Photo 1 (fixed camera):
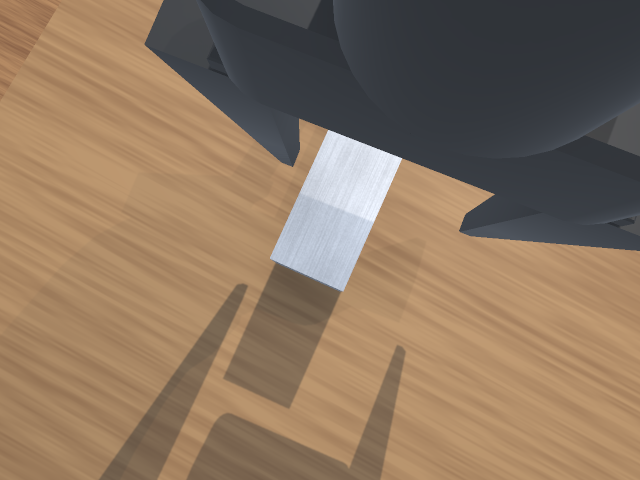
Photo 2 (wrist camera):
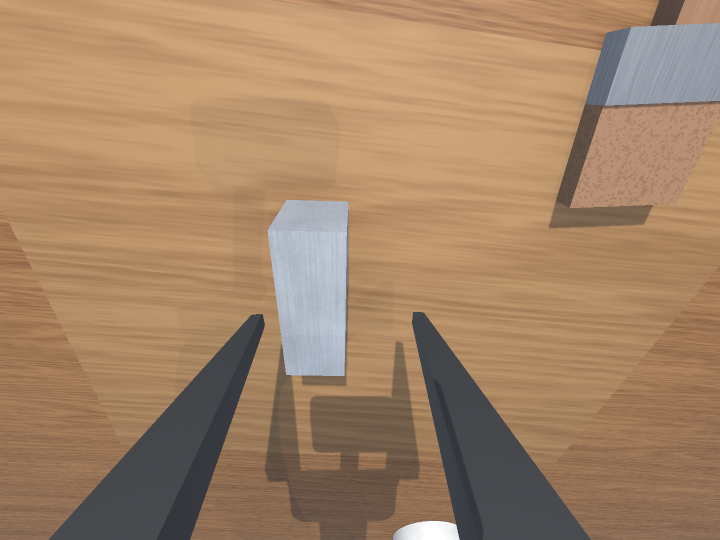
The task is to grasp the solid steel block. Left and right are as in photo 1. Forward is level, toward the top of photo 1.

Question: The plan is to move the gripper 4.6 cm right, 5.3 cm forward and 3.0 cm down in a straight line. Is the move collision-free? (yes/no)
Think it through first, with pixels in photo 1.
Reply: Path of the gripper's tip: (378, 190) to (469, 89)
Height above the table: 4.2 cm to 1.2 cm
After 2.5 cm, a finger hits the solid steel block at (329, 127).
Answer: no
